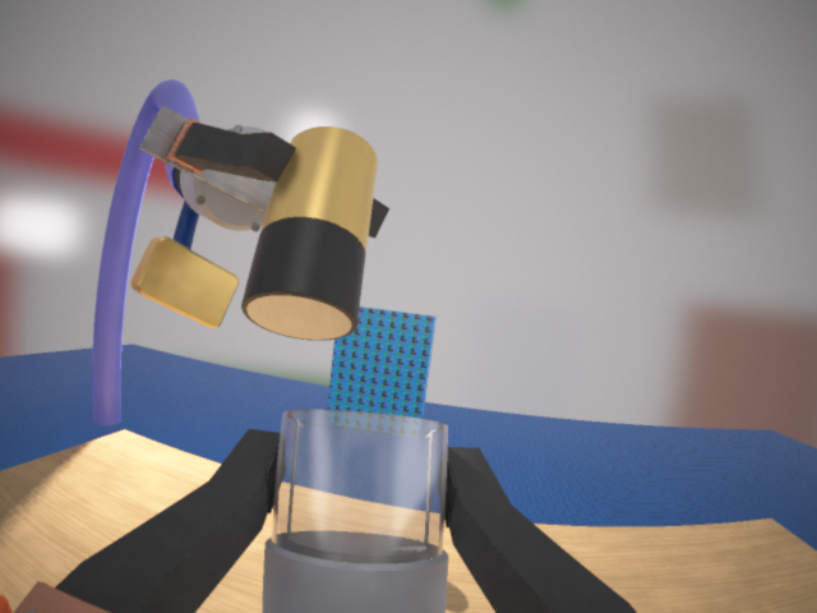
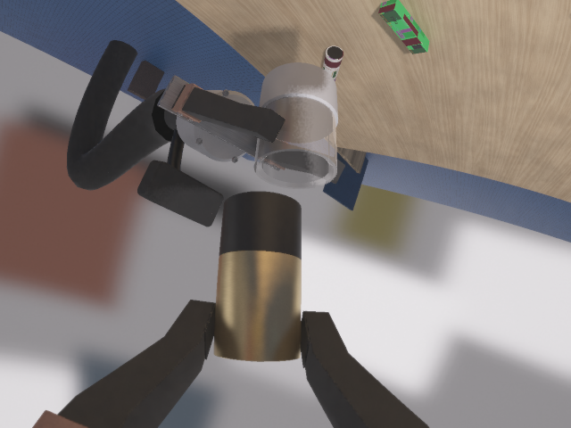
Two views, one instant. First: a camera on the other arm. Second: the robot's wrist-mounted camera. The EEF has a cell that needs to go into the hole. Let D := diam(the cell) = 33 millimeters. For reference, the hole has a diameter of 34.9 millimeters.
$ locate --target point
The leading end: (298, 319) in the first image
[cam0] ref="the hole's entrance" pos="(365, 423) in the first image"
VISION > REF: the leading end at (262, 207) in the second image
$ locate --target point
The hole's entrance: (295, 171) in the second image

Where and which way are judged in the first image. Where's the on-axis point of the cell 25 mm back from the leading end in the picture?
(312, 244)
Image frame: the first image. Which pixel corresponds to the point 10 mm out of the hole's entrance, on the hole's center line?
(368, 385)
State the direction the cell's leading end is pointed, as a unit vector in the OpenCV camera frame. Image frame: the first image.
[-0.05, 0.90, -0.43]
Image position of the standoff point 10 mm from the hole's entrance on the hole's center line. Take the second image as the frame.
(294, 189)
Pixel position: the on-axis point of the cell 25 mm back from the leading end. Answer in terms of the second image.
(259, 265)
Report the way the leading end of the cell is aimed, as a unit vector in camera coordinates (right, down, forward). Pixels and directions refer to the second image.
[0.02, -0.93, 0.37]
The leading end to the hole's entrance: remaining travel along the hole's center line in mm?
26.8 mm
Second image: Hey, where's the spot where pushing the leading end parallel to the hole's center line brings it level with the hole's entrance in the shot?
(267, 153)
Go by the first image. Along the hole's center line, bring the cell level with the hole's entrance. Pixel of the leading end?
(285, 415)
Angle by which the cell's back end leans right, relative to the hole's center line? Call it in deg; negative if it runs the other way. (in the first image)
1
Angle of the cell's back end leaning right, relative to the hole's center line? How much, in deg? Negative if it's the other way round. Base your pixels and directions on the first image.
1
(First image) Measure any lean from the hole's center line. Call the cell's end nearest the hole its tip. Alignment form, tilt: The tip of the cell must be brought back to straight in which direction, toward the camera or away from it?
The tip must be brought back 3° away from the camera.
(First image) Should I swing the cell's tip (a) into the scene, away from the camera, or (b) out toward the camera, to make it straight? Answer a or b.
a
